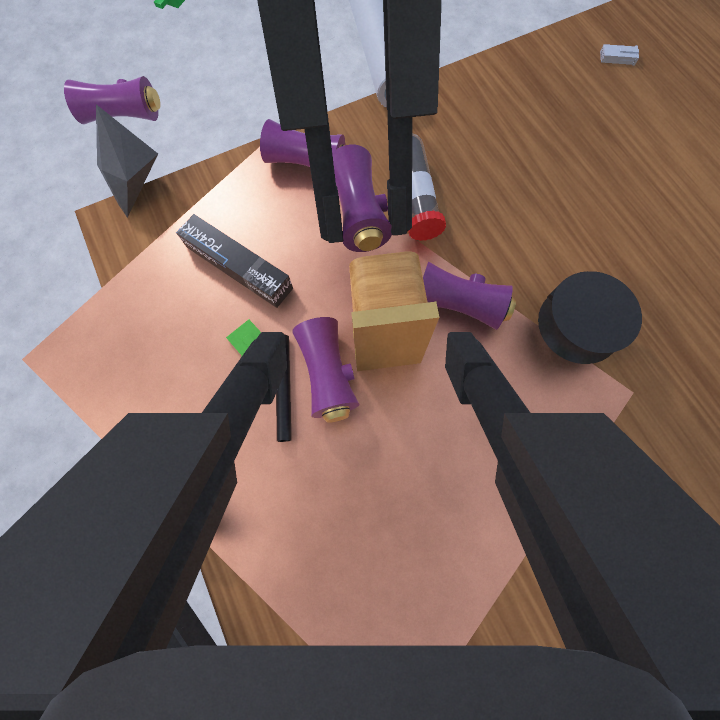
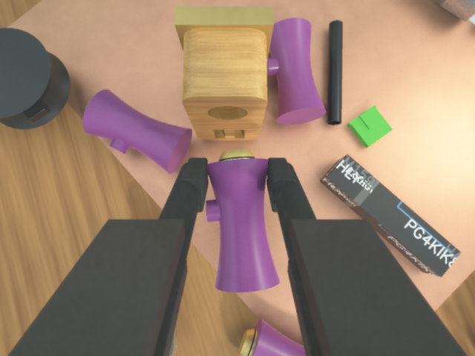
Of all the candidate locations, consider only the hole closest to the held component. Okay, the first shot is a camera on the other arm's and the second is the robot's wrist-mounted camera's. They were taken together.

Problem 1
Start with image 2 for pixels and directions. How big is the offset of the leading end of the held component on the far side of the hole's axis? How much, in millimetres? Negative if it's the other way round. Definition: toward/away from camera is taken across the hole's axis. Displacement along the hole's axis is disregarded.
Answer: -1
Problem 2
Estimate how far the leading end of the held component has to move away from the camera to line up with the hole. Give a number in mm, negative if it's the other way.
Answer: 1
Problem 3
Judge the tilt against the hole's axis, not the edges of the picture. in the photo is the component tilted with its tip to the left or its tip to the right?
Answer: left
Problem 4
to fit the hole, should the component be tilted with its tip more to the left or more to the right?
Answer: right
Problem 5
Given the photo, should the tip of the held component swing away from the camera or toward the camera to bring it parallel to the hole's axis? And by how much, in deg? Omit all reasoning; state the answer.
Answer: 3.8° away
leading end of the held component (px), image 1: (369, 243)
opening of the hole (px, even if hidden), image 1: (381, 273)
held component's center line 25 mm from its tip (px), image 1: (361, 211)
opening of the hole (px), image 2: (227, 113)
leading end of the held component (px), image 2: (236, 151)
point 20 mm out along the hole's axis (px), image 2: (227, 151)
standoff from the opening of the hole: 20 mm
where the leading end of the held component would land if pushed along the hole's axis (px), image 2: (236, 112)
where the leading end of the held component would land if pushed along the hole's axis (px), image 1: (374, 273)
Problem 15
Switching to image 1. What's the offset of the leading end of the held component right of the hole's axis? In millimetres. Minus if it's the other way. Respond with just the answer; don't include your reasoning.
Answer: -4
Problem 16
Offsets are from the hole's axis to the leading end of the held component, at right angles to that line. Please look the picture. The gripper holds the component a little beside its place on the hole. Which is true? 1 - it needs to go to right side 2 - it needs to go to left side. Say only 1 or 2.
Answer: 1
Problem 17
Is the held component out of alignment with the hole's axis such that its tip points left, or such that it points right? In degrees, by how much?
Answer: 5.3° right
